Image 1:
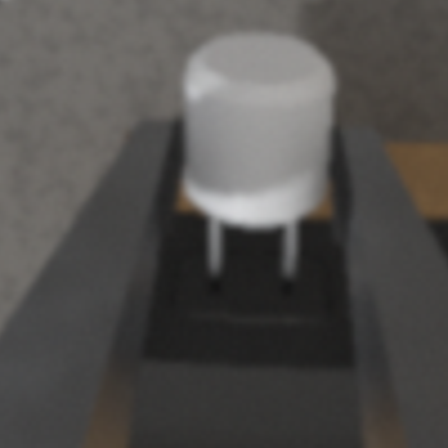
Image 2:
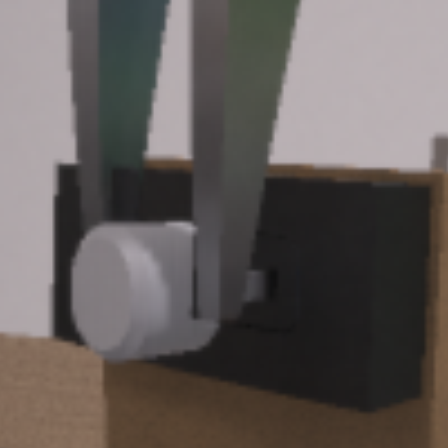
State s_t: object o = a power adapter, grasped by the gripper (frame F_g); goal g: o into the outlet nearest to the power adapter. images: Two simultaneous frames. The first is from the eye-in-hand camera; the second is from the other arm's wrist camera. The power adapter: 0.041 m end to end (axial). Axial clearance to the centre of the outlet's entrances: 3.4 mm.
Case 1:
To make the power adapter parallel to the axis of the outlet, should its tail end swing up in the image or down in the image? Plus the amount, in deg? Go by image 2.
0°
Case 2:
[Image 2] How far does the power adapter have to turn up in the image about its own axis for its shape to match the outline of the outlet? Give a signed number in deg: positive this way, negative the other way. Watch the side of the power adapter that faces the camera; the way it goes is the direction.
0
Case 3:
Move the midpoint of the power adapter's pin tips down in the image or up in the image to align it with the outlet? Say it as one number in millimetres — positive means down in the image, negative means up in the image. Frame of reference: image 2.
0.0
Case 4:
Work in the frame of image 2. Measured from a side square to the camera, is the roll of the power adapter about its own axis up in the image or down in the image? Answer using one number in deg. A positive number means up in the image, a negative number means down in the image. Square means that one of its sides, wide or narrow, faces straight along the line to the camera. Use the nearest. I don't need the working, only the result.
-10
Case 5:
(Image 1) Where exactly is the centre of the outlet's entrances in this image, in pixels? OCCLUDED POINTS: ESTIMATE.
(251, 284)
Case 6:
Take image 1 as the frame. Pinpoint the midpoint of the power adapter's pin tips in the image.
(252, 269)
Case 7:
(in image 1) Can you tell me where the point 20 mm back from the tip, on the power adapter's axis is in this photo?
(255, 173)
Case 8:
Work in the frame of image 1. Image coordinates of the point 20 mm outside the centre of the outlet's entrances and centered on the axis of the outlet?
(254, 189)
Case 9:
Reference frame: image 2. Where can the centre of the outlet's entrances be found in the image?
(251, 280)
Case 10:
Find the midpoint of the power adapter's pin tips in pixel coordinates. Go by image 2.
(241, 281)
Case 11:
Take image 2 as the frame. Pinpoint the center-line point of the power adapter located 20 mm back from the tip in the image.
(178, 287)
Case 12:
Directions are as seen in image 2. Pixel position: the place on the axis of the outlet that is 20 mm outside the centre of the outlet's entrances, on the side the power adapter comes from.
(189, 286)
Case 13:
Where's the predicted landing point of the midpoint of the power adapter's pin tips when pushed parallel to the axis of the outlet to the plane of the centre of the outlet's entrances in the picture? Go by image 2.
(251, 280)
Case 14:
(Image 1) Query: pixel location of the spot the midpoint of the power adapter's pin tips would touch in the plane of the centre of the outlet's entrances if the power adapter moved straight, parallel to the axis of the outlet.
(251, 284)
